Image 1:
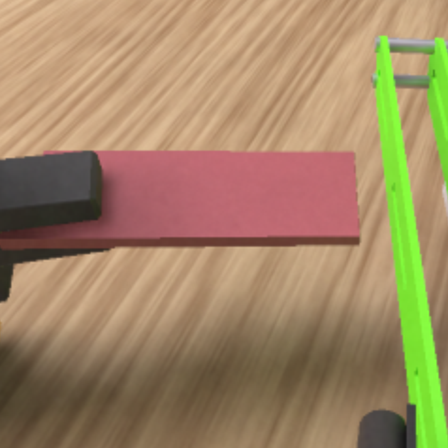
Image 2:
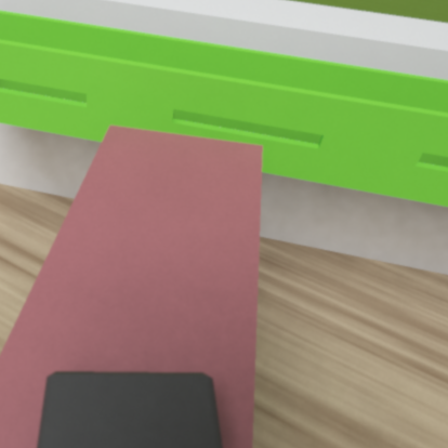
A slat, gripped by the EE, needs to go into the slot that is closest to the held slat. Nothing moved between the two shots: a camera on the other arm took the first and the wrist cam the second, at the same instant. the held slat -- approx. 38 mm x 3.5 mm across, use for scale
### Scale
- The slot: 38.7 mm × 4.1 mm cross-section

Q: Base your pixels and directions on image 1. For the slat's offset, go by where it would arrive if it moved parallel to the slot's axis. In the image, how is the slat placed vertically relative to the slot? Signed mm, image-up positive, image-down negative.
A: +10.3 mm

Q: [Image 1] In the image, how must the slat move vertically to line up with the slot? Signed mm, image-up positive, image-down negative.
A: -10.3 mm

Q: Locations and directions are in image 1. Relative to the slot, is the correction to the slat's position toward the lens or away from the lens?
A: Toward the lens

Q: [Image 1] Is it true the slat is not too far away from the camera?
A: No
